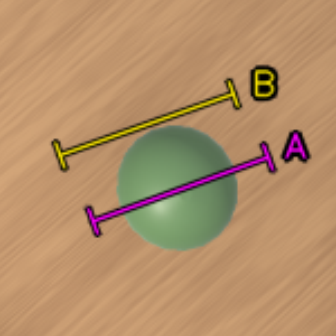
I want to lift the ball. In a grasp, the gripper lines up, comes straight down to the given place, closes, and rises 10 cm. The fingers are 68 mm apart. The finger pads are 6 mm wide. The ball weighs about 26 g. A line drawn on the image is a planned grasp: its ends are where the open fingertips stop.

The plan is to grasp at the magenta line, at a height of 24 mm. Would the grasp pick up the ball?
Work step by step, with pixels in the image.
Open fingertips: (93, 221) and (268, 157)
Way in: clear.
The fingers overlap it by 20 mm from their tips.
Width at the pads: 43 mm
Once gripped, the pads press on it about 10° from head-on.
Weight: about 26 g
Center of mass: (176, 186), 1 mm horizontally from the middle of where it's gripped
The pads can hold that.
Answer: Yes.
